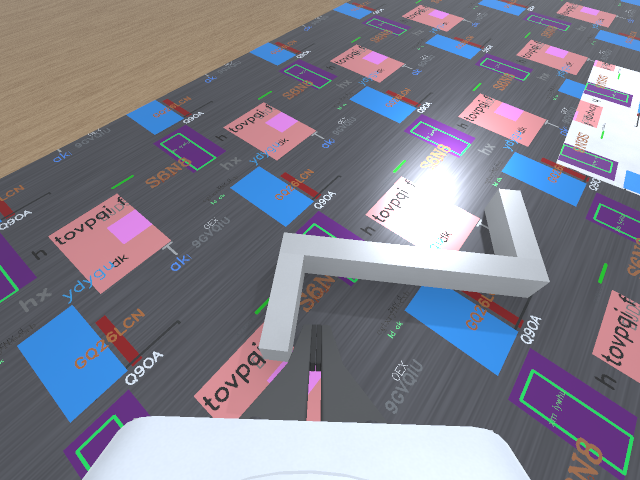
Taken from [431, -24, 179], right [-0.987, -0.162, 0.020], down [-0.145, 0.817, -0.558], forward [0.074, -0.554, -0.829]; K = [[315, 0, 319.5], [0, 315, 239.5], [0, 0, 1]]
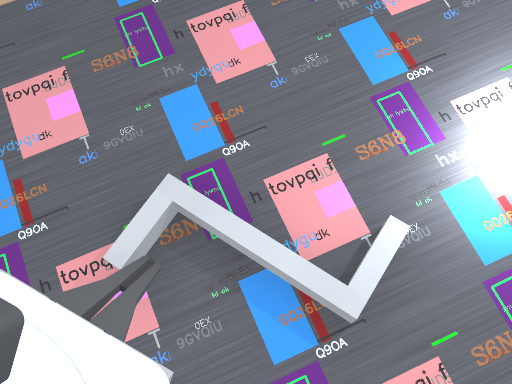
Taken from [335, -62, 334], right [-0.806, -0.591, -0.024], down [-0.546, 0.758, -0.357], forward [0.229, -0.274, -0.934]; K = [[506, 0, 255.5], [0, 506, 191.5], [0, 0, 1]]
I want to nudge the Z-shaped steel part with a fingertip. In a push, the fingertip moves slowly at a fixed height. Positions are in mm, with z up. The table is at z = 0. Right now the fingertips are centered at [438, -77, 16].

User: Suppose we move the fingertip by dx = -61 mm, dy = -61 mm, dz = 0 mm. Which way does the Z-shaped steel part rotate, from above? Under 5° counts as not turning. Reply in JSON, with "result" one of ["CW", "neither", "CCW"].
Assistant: {"result": "neither"}

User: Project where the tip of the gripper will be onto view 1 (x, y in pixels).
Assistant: [430, 248]

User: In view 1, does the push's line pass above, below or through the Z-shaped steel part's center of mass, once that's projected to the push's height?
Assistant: Through it
